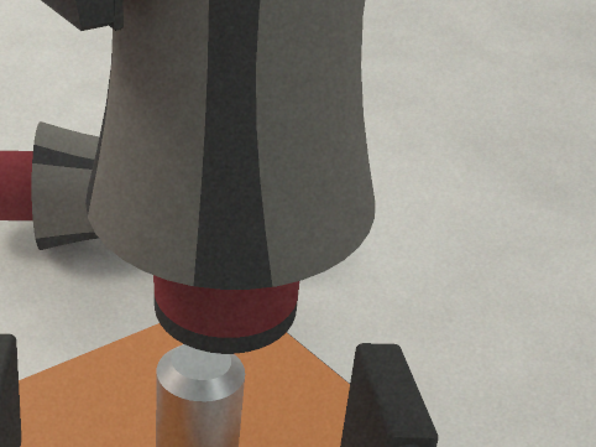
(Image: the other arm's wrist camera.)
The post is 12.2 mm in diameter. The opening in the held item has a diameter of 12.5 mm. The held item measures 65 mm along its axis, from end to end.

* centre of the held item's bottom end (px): (225, 306)
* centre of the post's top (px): (201, 360)
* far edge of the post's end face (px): (202, 341)
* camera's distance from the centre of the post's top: 13.0 cm
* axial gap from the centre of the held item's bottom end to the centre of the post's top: 0.0126 m
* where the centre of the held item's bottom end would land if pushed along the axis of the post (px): (219, 382)
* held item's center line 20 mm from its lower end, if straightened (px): (235, 161)
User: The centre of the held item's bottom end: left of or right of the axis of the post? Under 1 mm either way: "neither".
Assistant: right
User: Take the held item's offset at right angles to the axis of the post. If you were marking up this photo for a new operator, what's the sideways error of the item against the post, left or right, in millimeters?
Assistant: Right, 2.7 mm
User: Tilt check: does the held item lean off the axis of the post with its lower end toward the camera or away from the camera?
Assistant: away
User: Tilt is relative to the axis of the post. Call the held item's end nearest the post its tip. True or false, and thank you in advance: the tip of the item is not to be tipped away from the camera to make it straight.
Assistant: True
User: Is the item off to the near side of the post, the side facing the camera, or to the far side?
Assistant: near
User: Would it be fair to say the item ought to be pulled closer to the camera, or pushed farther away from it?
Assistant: pushed
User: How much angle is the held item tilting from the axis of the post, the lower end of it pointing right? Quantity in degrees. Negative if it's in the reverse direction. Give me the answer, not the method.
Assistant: +1
